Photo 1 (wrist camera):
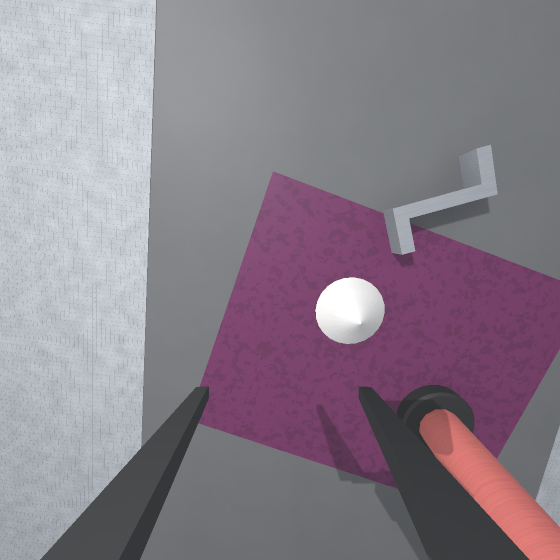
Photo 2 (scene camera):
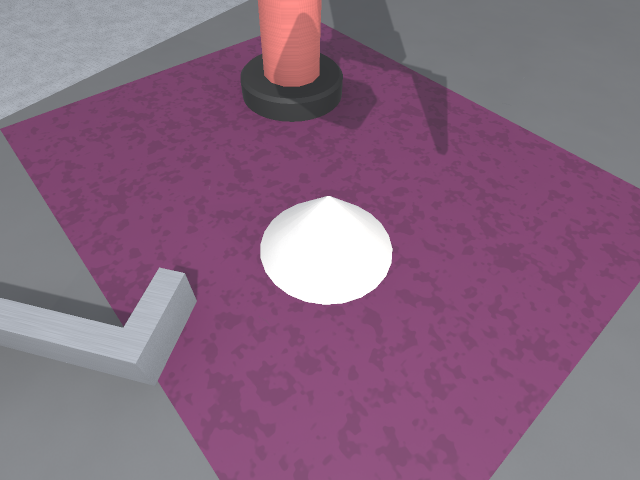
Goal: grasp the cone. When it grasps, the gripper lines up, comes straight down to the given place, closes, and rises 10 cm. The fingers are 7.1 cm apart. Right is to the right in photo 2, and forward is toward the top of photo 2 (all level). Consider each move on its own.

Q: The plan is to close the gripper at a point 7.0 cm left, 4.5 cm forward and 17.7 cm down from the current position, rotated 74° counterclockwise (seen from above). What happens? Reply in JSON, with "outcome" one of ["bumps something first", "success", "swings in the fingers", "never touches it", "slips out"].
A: {"outcome": "slips out"}

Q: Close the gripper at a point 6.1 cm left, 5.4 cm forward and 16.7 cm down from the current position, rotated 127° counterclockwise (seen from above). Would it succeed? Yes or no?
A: No

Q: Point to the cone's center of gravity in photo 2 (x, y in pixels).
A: [326, 235]

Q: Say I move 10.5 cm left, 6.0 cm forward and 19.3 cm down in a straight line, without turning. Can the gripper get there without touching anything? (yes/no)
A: no
